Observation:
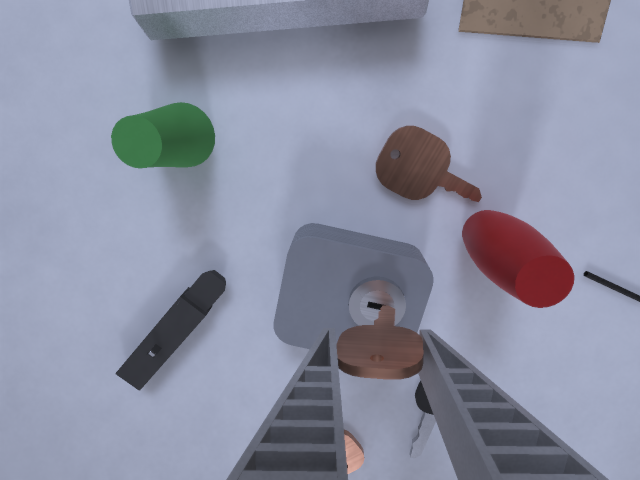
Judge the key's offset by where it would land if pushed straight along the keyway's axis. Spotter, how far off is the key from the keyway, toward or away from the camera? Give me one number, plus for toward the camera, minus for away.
-1.0 mm
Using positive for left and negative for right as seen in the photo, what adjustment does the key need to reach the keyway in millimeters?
+3.2 mm
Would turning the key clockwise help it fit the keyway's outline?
Yes.
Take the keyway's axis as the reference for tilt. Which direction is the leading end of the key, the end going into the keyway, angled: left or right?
right
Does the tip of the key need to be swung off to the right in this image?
No.
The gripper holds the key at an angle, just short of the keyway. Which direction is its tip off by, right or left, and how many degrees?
Right, 9 degrees
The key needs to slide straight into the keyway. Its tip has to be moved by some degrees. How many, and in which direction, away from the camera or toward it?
5 degrees, toward the camera.
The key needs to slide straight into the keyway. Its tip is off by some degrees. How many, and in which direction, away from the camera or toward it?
5 degrees, away from the camera.
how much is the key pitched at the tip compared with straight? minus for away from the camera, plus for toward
-5°
